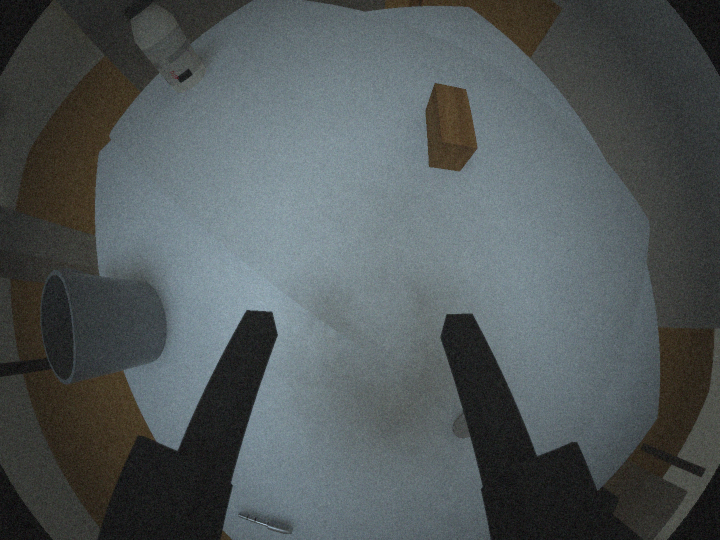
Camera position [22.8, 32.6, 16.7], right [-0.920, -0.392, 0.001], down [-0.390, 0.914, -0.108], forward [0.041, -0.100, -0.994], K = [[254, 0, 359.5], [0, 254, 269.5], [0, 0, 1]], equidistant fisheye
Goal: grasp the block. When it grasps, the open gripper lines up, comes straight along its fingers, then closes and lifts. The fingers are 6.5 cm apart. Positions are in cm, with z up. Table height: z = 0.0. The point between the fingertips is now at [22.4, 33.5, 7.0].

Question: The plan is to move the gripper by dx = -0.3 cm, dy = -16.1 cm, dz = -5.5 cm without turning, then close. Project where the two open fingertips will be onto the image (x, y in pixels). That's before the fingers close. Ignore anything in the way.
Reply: [403, 111] and [480, 122]

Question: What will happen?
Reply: It's held firmly, and lifts cleanly.

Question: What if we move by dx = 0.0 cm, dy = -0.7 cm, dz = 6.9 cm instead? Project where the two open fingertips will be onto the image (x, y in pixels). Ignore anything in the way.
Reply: [146, 311] and [589, 315]

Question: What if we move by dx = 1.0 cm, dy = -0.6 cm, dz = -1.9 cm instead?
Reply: [276, 295] and [415, 298]
